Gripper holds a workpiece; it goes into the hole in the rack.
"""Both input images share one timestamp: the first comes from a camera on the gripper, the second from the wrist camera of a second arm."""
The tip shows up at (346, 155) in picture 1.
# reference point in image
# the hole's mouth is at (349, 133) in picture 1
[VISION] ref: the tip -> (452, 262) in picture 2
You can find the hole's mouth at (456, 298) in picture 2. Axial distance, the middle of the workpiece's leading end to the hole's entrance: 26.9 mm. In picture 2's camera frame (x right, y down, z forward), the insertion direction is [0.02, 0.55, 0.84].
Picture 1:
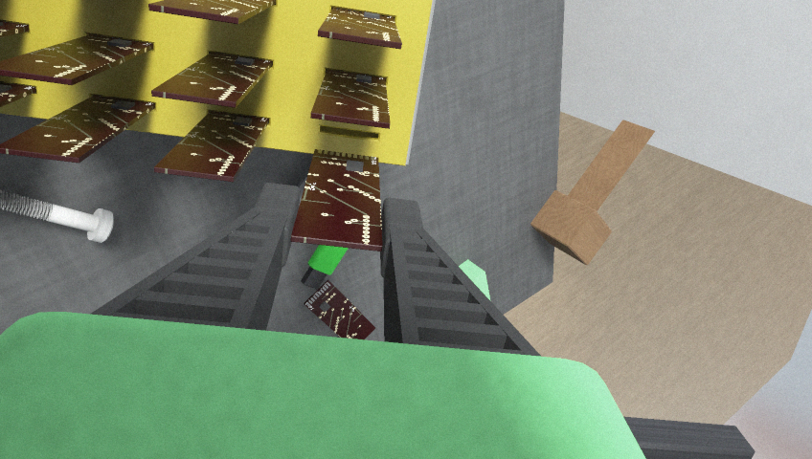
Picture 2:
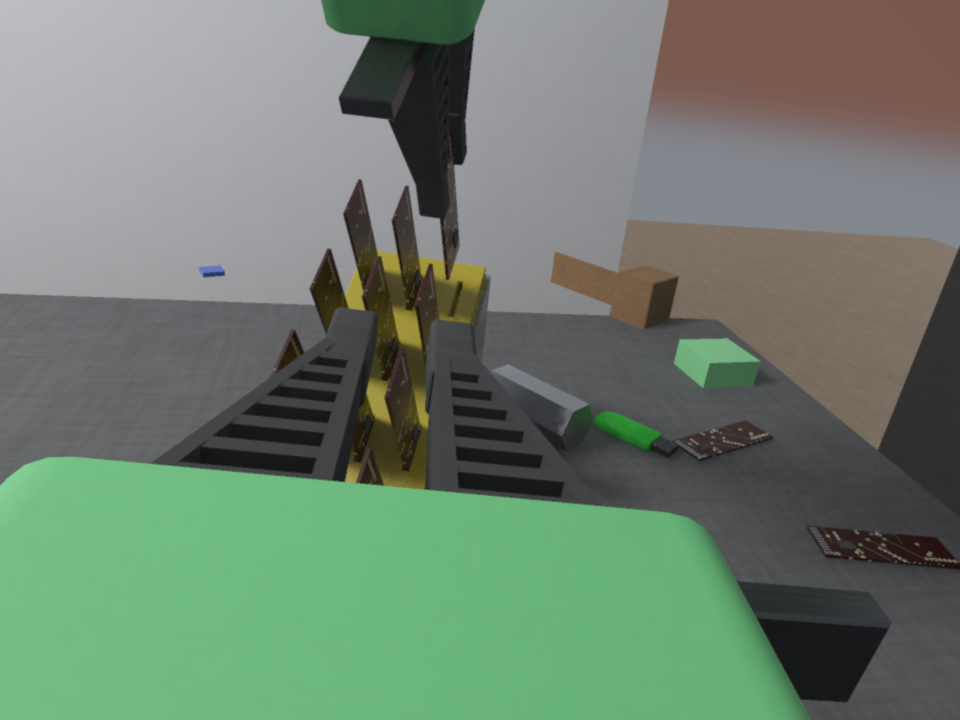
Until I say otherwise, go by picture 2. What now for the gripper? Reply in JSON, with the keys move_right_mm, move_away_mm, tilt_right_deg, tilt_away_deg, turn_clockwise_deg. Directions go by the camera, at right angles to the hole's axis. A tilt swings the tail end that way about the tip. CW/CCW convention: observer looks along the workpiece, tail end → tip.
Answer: {"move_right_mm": 0.1, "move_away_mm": 0.0, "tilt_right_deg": 0, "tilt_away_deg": 0, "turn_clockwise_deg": 0}
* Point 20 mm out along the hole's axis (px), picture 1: (347, 149)
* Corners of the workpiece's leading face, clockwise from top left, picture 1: (314, 148), (378, 157), (377, 161), (314, 153)
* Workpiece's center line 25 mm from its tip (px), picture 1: (343, 181)
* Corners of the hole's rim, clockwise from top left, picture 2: (458, 280), (463, 281), (453, 316), (448, 315)
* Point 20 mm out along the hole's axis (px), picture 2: (453, 272)
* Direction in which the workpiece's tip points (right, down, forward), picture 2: [0.02, 0.55, 0.83]
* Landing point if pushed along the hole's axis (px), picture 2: (455, 298)
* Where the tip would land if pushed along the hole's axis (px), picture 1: (349, 133)
